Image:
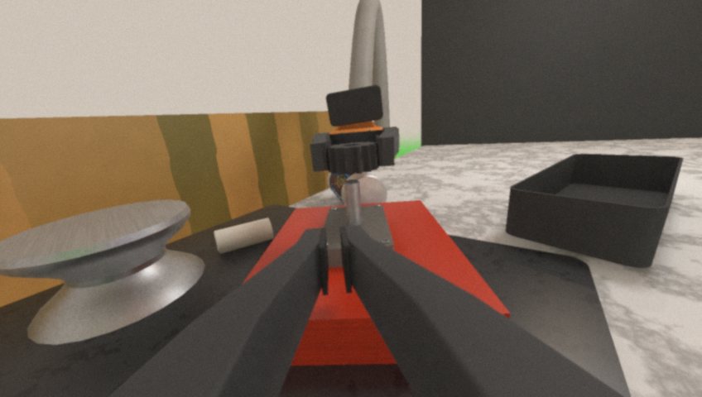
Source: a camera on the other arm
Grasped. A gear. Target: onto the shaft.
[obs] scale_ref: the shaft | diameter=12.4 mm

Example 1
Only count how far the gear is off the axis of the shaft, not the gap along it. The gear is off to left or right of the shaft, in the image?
Right
